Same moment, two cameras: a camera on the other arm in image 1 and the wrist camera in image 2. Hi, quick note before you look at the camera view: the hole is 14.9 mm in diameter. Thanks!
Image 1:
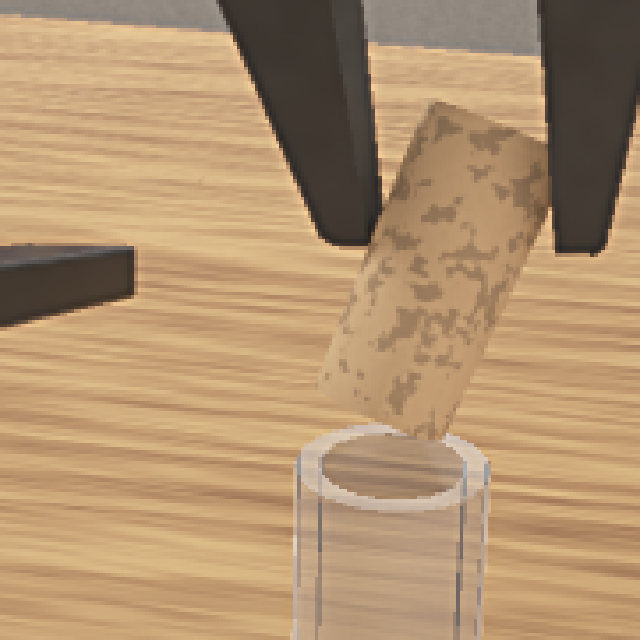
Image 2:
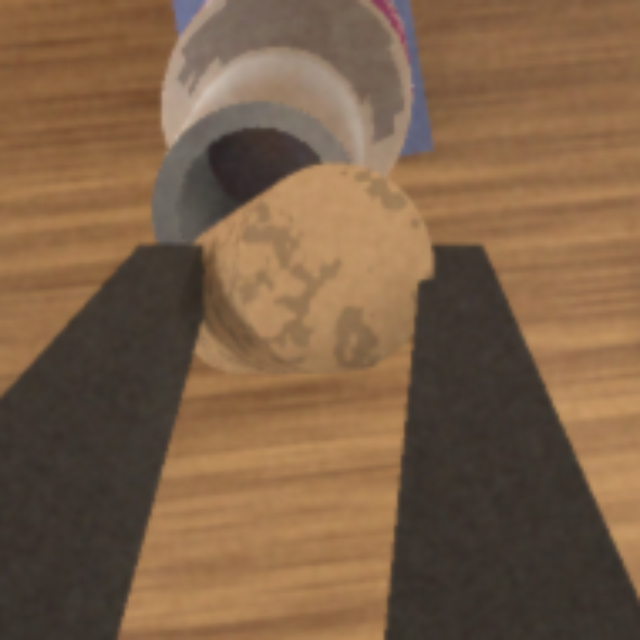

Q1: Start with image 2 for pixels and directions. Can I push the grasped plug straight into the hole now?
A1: No. Tilt the grasped plug's back end 17 degrees left and 18 degrees toward the bottom of the picture, pivoting on its leading end. Move the grasped plug 5.9 mm toward the top of the picture. Then push it straight in.
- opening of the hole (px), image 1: [393, 464]
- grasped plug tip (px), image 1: [379, 410]
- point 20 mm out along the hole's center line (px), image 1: [400, 278]
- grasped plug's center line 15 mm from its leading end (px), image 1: [440, 267]
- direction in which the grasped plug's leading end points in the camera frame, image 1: [-0.39, 0.92, -0.01]
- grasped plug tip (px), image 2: [247, 294]
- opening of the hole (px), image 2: [256, 206]
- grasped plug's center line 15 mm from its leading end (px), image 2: [289, 281]
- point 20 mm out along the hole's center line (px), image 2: [240, 261]
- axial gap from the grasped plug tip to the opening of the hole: 8.4 mm
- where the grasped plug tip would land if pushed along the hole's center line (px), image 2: [253, 269]
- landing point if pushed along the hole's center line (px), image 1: [376, 490]
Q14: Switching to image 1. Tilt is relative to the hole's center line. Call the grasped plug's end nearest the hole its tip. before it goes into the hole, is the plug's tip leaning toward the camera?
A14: yes
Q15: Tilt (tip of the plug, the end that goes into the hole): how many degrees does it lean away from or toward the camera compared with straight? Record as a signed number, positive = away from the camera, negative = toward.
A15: -15°
